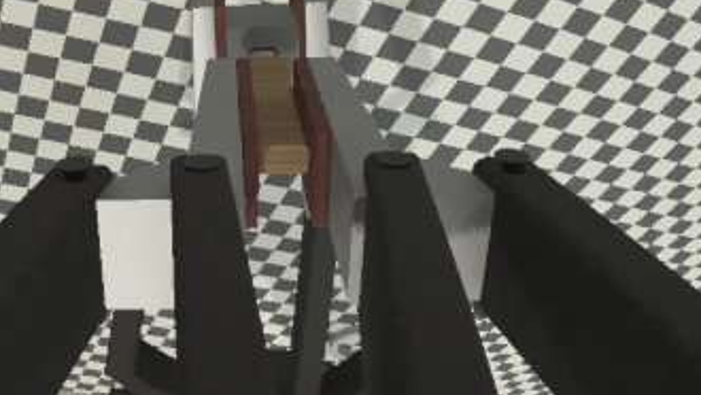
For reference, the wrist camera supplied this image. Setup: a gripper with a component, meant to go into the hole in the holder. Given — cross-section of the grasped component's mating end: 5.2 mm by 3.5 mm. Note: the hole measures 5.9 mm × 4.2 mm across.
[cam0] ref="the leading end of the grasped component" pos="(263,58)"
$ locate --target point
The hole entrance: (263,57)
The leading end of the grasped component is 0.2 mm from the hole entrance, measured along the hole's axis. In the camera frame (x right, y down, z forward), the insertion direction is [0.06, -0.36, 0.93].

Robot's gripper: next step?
Swing the component's rear end 2 degrees away from the viewer, pivoting on its tip. Then slide it straight in.
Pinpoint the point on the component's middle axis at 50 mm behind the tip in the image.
(277,132)
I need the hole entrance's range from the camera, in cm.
18.5 cm
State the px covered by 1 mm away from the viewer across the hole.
4.4
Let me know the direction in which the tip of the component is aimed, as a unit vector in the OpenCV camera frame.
[0.06, -0.33, 0.94]
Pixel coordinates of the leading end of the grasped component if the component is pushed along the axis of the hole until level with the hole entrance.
(263,58)
